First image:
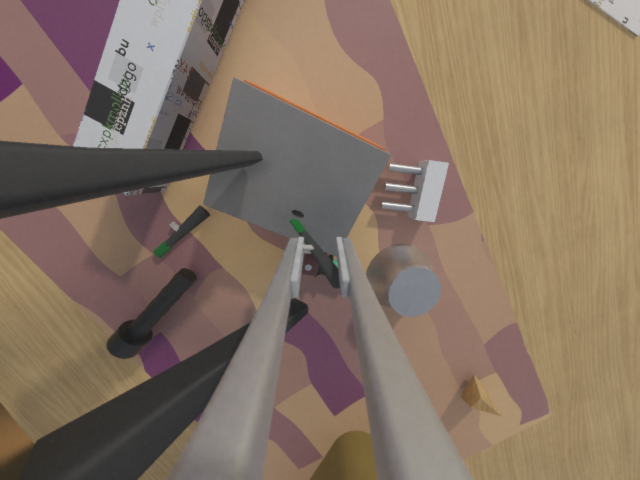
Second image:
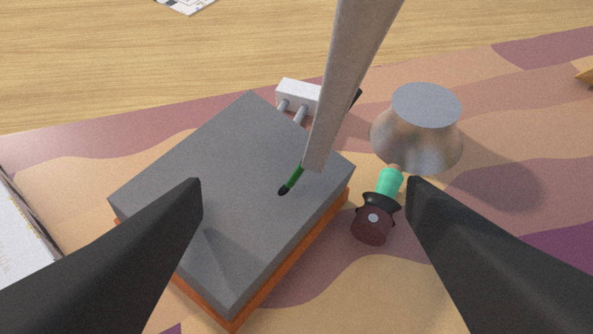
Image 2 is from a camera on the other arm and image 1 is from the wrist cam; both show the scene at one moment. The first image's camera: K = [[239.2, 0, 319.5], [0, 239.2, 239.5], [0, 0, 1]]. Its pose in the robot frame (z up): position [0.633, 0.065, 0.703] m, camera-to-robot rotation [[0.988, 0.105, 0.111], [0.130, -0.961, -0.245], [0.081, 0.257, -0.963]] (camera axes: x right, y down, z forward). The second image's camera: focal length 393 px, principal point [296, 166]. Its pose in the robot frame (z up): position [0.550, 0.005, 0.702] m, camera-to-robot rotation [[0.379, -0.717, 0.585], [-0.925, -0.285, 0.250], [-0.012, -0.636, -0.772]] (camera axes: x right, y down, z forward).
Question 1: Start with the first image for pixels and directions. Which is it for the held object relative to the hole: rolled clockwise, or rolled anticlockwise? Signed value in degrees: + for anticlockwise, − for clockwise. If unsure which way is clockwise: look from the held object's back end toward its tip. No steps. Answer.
-1

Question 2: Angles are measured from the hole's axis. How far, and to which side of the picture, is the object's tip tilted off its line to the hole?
32° to the left

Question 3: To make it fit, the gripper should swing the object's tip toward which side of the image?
Right

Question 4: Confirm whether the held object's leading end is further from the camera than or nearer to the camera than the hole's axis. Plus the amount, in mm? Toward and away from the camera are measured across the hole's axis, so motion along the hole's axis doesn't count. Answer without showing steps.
2 mm further

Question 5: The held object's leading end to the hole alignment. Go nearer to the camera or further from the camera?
nearer

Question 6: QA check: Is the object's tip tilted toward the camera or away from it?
The tip is tilted 9° toward the camera.

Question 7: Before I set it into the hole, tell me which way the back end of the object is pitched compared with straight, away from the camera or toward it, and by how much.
Away from the camera by 9°

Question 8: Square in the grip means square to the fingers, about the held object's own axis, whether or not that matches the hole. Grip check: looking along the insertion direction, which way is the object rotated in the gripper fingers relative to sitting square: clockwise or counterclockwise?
Clockwise
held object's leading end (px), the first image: [294, 221]
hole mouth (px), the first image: [297, 214]
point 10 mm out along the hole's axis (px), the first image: [296, 220]
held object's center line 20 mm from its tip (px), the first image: [312, 245]
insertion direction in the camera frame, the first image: [0.00, -0.43, 0.90]
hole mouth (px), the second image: [284, 189]
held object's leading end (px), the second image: [289, 185]
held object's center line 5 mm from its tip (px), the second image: [296, 175]
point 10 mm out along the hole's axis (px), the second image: [287, 176]
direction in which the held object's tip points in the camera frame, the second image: [-0.50, 0.75, 0.44]
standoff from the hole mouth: 7 mm
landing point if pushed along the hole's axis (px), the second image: [287, 193]
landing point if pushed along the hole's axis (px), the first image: [295, 216]
